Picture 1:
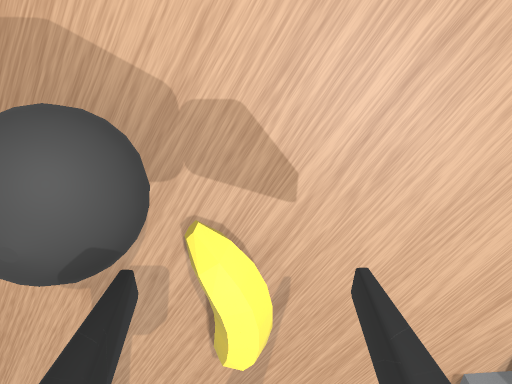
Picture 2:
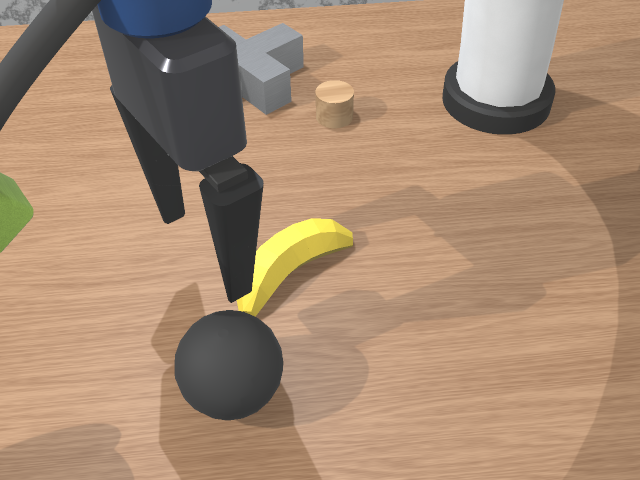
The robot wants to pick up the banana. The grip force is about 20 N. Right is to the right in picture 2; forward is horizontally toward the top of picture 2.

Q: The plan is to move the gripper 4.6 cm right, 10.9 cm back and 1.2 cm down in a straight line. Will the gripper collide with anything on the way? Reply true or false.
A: true
